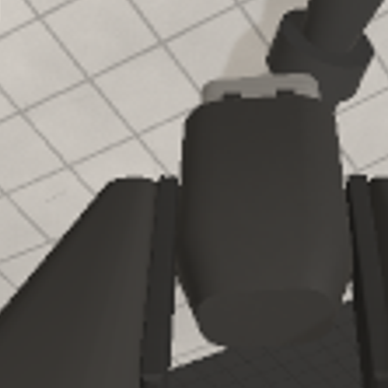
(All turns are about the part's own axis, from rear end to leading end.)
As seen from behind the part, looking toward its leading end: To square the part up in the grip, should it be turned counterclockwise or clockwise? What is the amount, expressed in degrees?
5° clockwise
